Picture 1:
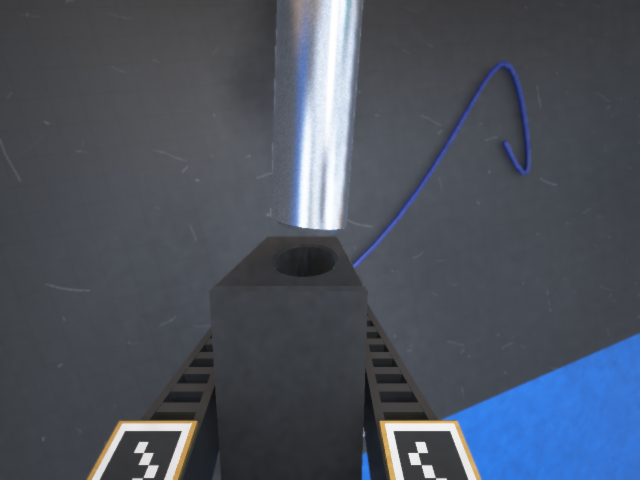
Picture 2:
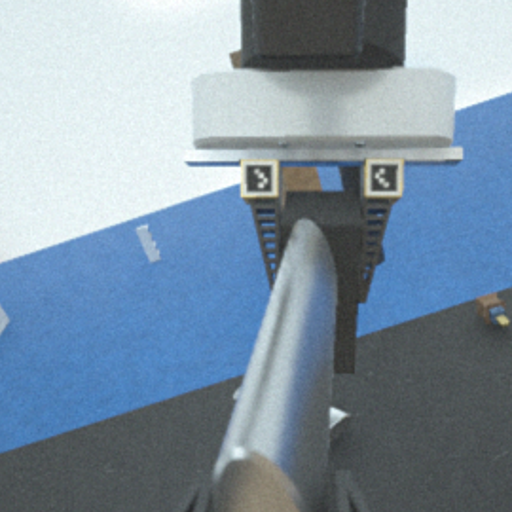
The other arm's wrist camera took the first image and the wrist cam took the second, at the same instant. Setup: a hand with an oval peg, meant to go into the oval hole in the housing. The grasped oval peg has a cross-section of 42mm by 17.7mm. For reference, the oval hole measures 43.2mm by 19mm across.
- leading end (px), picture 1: (304, 223)
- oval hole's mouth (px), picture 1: (305, 256)
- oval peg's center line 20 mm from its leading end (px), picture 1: (308, 144)
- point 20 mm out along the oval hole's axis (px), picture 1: (305, 194)
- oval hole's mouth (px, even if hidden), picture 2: (314, 292)
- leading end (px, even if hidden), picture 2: (313, 268)
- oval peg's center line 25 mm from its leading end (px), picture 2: (309, 292)
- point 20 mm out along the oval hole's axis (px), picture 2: (314, 310)
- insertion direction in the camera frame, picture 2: [0.04, -0.52, 0.85]
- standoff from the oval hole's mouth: 13 mm
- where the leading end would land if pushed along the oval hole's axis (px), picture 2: (313, 258)
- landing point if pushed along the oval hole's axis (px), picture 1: (305, 269)
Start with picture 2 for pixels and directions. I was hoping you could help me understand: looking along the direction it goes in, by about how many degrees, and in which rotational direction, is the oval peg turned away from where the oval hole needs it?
13° counterclockwise
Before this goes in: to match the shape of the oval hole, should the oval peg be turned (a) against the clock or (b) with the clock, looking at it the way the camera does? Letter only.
b
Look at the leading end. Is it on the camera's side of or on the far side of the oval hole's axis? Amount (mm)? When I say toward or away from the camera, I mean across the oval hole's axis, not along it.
15 mm to the camera's side
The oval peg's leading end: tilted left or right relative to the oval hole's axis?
right
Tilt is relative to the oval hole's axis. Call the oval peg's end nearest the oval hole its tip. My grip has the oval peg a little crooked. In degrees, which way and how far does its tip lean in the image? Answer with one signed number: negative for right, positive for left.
-3°
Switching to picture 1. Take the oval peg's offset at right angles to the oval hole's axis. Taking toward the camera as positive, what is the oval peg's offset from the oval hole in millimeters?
15 mm
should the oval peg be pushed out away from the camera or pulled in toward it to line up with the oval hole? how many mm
pushed out away from the camera, 15 mm
